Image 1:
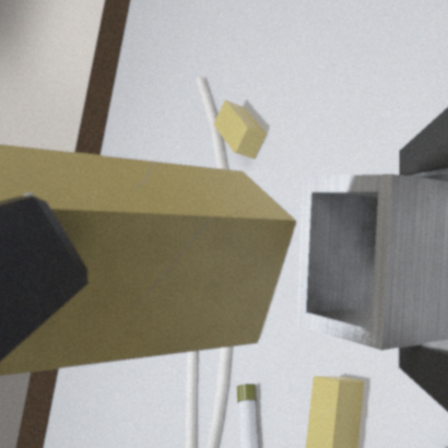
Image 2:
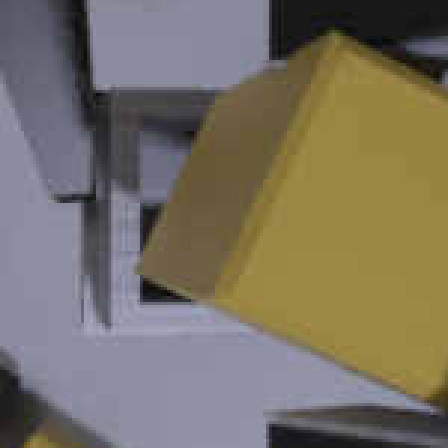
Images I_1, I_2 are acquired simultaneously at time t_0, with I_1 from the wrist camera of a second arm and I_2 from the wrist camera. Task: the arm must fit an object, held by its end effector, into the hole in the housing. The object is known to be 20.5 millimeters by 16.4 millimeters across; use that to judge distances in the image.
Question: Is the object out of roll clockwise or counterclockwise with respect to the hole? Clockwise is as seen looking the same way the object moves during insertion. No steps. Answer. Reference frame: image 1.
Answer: Clockwise
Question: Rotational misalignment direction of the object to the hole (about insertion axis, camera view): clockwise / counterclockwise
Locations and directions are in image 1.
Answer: clockwise
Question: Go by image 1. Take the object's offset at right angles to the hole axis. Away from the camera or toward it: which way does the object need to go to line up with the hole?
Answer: toward
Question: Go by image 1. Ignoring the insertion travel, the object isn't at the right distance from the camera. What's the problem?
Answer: It's too far from the camera.
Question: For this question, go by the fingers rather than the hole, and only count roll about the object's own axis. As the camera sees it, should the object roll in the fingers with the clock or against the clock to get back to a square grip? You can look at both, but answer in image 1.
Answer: against the clock
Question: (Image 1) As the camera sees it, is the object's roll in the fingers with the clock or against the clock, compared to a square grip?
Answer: with the clock
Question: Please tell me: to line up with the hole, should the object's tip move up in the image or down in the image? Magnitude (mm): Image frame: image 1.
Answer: 0 mm
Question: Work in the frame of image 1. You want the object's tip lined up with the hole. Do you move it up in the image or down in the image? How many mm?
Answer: 0 mm
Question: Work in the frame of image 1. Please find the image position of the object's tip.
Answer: (255, 255)
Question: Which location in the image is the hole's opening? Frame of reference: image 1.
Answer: (339, 256)
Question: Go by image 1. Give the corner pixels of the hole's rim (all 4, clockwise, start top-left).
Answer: (311, 191), (378, 191), (370, 330), (305, 312)
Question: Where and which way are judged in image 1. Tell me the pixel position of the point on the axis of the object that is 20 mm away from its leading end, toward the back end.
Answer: (115, 256)
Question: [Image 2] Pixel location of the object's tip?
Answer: (281, 235)
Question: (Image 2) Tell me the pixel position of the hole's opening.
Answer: (253, 210)
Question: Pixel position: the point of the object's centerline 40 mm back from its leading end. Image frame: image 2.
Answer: (404, 241)
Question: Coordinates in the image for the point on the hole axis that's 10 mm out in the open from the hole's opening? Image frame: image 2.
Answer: (272, 208)
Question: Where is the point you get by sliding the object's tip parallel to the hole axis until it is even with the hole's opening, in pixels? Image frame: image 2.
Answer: (253, 234)
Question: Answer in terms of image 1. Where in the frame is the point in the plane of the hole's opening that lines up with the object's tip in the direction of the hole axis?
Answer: (330, 255)
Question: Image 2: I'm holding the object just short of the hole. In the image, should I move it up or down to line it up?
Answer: up
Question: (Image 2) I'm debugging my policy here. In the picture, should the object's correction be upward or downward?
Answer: Upward
